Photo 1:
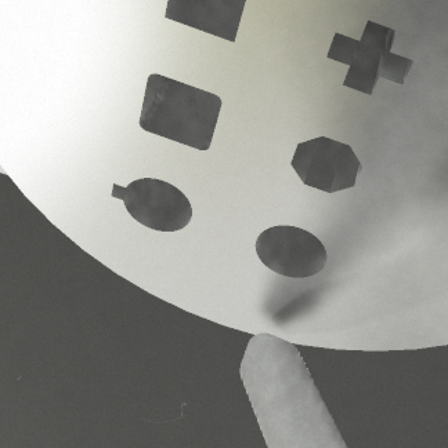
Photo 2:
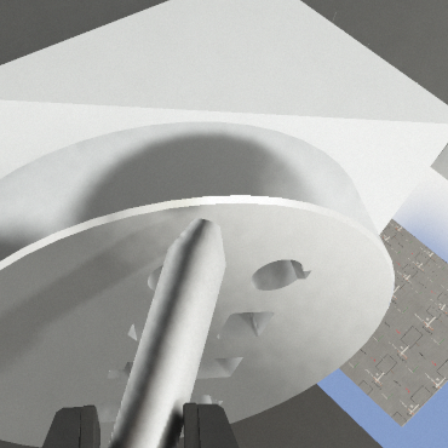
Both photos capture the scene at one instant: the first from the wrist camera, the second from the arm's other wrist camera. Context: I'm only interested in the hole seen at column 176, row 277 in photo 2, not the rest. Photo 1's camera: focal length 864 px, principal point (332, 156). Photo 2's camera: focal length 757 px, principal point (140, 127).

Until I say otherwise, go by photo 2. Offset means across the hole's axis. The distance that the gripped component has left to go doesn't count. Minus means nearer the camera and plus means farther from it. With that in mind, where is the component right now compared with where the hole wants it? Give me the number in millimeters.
-20.7 mm
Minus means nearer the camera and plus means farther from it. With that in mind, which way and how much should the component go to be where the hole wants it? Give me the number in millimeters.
+20.7 mm
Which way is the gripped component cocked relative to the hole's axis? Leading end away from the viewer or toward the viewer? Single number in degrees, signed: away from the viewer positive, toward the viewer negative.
-14
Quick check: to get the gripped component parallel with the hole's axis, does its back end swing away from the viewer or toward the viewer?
toward
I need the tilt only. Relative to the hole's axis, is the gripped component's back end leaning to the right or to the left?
left
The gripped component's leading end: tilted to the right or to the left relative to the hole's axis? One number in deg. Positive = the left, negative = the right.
-30
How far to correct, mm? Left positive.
8.5 mm
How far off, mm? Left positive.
-8.5 mm
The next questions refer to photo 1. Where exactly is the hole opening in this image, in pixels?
(290, 252)
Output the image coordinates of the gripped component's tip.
(261, 345)
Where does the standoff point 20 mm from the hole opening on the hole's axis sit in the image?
(262, 345)
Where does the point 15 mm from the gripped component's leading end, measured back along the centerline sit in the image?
(283, 394)
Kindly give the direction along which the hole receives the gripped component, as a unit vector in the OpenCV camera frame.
[0.18, -0.62, 0.77]
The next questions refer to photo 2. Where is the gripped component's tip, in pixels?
(206, 224)
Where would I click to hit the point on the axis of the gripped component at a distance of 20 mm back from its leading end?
(176, 327)
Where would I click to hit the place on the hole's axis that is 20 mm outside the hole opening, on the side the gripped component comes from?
(198, 364)
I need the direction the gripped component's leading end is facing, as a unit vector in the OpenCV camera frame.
[0.30, -0.86, 0.41]
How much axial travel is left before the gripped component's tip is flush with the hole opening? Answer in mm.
3.4 mm
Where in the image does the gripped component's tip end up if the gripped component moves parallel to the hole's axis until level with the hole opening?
(202, 210)
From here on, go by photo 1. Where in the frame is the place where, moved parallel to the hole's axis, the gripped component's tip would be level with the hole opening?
(265, 331)
